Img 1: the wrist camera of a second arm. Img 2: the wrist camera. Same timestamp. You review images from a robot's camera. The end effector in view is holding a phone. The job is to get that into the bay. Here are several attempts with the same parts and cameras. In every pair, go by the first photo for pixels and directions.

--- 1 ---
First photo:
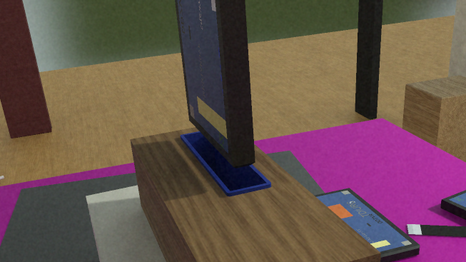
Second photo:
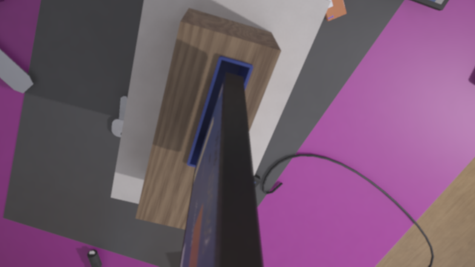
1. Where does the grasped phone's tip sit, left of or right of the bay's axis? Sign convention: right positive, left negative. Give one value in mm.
-0.1
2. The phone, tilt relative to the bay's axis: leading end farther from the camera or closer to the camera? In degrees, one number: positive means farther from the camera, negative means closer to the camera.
0
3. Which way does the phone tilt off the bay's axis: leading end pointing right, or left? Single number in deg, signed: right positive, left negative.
1
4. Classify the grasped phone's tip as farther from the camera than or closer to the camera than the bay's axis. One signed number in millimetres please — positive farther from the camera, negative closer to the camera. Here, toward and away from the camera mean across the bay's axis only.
0.3
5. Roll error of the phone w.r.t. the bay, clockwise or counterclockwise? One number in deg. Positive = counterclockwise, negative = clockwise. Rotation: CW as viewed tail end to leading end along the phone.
0
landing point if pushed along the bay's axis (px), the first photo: (220, 156)
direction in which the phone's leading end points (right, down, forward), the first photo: [0.09, 0.89, 0.45]

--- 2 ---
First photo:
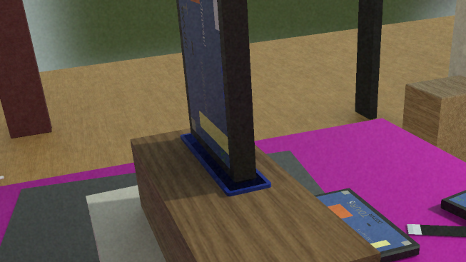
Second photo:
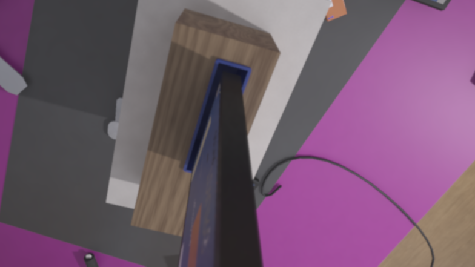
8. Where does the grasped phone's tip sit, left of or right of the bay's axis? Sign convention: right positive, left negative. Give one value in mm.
0.0
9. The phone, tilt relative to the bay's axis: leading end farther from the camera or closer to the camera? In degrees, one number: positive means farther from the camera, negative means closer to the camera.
0
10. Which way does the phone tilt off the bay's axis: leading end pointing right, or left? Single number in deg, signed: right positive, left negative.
0
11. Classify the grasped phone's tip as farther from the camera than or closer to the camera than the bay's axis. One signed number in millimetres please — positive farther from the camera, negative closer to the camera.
0.0
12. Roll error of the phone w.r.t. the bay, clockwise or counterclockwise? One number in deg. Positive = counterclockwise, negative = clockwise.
0
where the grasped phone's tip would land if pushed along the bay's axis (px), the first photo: (220, 156)
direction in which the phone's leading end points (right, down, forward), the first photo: [0.08, 0.89, 0.44]

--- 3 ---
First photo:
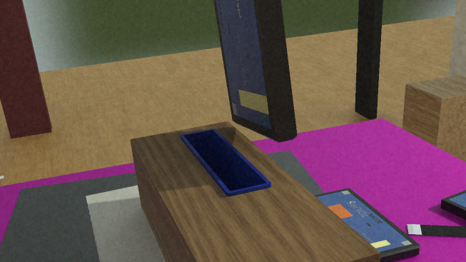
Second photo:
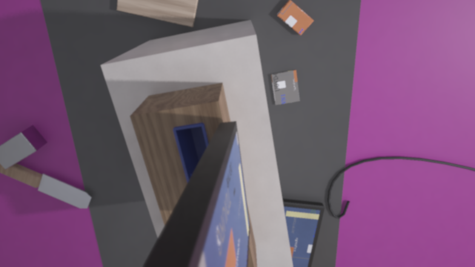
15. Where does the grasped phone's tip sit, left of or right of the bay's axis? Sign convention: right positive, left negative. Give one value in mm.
17.8
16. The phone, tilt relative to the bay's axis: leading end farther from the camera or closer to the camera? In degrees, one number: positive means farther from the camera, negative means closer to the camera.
-9
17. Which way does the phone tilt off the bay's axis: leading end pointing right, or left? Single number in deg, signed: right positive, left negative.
5
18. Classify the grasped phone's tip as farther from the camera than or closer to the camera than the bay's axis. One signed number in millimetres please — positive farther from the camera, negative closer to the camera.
10.7
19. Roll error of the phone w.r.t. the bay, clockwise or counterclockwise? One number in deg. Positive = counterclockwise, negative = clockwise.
-3
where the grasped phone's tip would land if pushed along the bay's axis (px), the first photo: (262, 143)
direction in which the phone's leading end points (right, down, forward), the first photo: [0.16, 0.94, 0.30]

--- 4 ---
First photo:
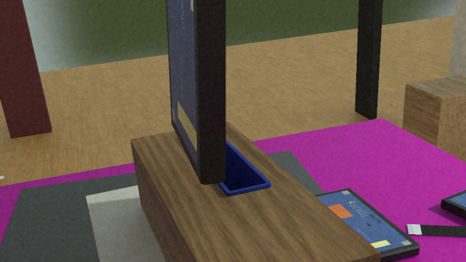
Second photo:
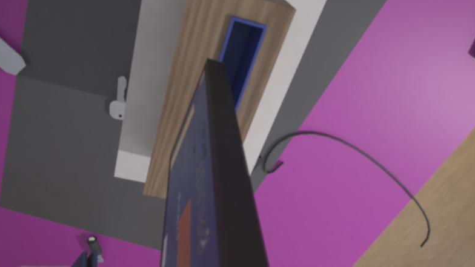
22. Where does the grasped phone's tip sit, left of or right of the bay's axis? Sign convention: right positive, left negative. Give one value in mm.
-9.5
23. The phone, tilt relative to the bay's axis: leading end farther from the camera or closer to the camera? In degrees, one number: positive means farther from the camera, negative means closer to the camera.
1
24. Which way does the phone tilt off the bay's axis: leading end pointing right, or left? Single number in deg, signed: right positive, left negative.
-4
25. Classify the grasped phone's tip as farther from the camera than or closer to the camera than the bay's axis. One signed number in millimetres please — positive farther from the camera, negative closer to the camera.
-16.5
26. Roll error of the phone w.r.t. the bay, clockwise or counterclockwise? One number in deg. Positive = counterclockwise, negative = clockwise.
-5
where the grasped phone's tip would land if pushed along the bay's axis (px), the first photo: (197, 175)
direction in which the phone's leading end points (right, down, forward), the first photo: [0.00, 0.89, 0.45]

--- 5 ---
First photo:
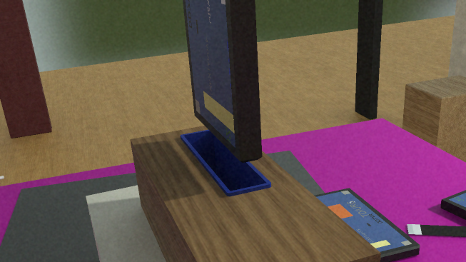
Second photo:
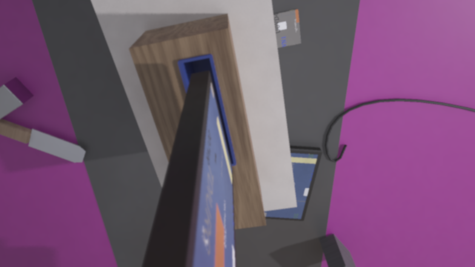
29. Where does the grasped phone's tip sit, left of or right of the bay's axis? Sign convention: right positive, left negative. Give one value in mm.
2.5
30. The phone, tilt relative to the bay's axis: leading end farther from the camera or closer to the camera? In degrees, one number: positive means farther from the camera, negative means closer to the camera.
0
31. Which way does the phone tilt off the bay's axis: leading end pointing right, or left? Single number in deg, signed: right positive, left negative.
0
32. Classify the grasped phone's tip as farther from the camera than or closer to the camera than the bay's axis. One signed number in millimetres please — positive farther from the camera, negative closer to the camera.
0.8
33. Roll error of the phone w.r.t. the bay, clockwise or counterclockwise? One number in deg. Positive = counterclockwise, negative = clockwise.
0
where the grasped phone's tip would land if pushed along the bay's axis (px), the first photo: (226, 155)
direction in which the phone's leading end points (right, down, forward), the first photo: [0.08, 0.89, 0.44]

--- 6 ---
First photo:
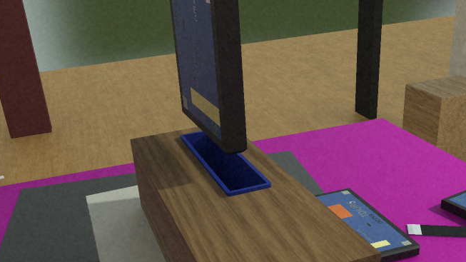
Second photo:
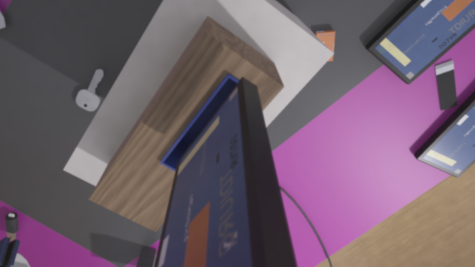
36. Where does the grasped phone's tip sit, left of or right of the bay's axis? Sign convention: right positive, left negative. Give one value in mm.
-2.7
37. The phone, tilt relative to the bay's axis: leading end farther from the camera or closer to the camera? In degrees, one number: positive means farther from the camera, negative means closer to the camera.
0
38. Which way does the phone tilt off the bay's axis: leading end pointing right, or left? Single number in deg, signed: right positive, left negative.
0
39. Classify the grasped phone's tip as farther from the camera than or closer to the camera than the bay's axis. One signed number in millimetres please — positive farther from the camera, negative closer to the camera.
9.6
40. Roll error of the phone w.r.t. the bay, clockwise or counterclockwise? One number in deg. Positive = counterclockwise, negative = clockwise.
1
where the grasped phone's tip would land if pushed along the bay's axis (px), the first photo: (213, 148)
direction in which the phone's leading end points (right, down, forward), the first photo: [0.08, 0.89, 0.44]
